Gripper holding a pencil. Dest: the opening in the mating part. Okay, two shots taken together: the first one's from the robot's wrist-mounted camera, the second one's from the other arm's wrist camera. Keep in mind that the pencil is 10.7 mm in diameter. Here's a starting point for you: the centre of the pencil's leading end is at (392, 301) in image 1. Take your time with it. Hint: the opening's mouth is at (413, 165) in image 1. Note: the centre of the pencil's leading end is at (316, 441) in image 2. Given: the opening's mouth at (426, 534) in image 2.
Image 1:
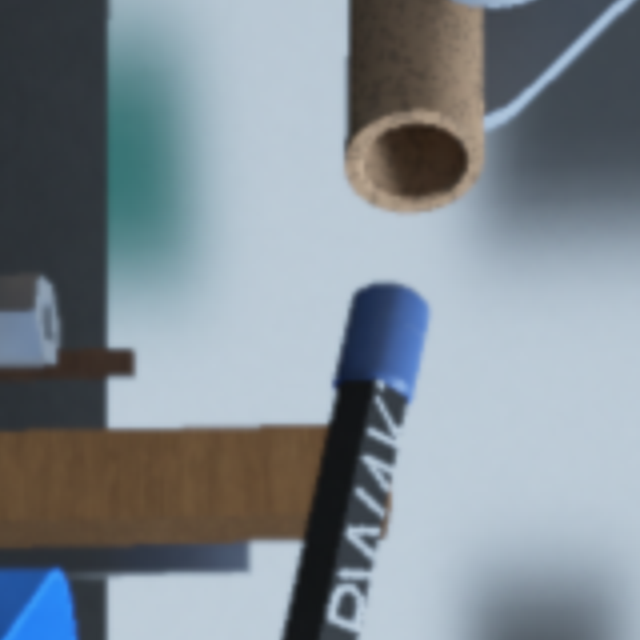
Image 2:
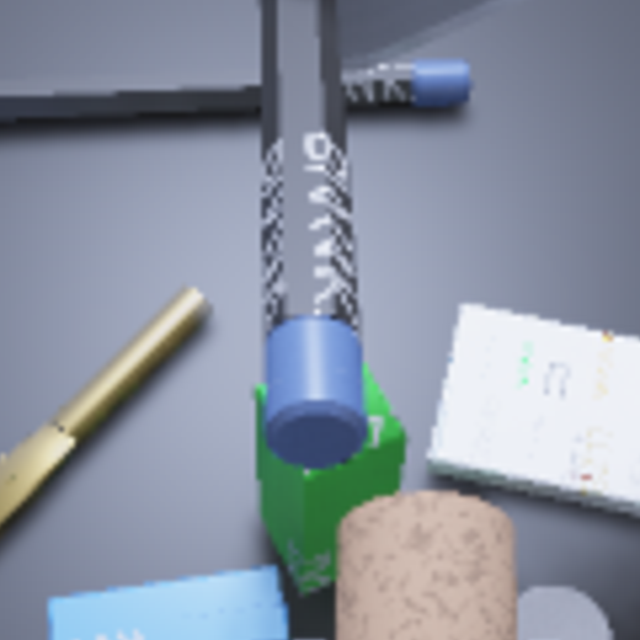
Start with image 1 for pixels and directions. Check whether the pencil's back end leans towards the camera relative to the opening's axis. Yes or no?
No
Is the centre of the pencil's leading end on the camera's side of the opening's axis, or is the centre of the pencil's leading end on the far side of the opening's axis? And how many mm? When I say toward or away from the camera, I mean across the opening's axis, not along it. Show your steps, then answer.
Image 1: leading end at (392, 301), opening at (413, 165)
Image 2: leading end at (316, 441), opening at (426, 534)
Let g be the gap along the axis, d the offset away from image 1's camera, and s the offset to the right in image 1
s ≈ -2.6 mm
In image 1 it looks 15.9 mm out along the axis: 0.75 g + 0.66 d + 0.01 s = 15.9
In image 2 it looks -11.3 mm across the axis (right is positive): -0.99 d + 0.13 s = -11.3
Solving: g = 11.5 mm, d = 11.1 mm
Final answer: Far side, 11.1 mm
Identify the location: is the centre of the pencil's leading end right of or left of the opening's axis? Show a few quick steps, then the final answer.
Leading end at (392, 301), opening at (413, 165)
Gap along the axis ≈ 11.4 mm
Pushed straight in, it lands at (392, 227)
Its miss has a component of 20.1 px left
Scale that way ≈ 7.77 px/mm
Offset = 20.1 / 7.77 = 2.6 mm
Final answer: Left
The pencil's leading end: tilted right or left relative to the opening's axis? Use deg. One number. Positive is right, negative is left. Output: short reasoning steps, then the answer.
Leading end at (392, 301)
30 mm back along its center line: (346, 512)
If it were straight, that would be at (389, 509)
The difference has a component of 43.5 px left
At about 7.94 px/mm, that's 43.5 / 7.94 = 5.5 mm
Its back end leans asin(5.5 / 30) = 11° that way, so its leading end points right
Final answer: 11
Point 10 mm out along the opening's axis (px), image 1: (413, 234)
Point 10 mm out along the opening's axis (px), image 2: (426, 447)
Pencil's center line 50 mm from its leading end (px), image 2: (304, 145)
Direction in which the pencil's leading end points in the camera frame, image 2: [0.08, 0.74, -0.67]
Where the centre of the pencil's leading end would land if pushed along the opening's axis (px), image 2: (312, 540)
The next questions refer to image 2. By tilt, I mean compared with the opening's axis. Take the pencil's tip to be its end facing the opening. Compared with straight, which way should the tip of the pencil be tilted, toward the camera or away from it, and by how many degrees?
Away from the camera, 10°
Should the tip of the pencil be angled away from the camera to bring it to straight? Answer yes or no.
yes
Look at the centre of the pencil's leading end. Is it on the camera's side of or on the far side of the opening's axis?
Far side
